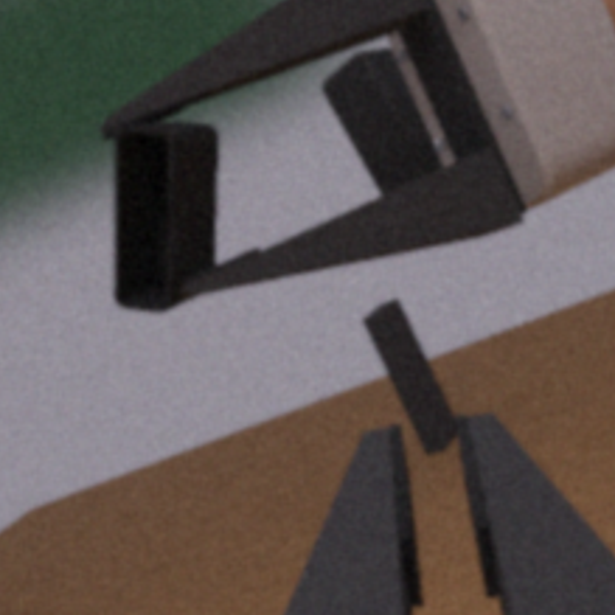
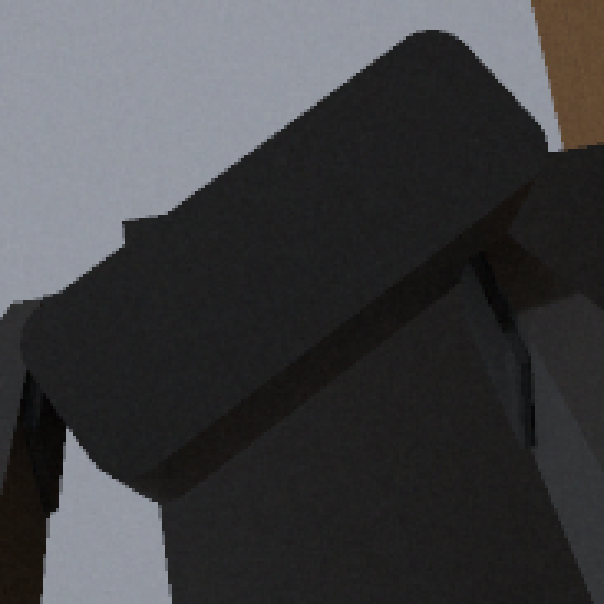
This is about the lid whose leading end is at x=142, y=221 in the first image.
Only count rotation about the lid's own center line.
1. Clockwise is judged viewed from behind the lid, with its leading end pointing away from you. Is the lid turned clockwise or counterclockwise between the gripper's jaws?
Counterclockwise
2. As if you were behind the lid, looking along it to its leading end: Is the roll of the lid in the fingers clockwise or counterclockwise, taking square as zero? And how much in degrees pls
Counterclockwise, 29°
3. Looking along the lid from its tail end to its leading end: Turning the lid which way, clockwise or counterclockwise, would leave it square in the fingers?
Clockwise
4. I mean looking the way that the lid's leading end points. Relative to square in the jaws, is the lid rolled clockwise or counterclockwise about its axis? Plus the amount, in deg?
Counterclockwise, 29°
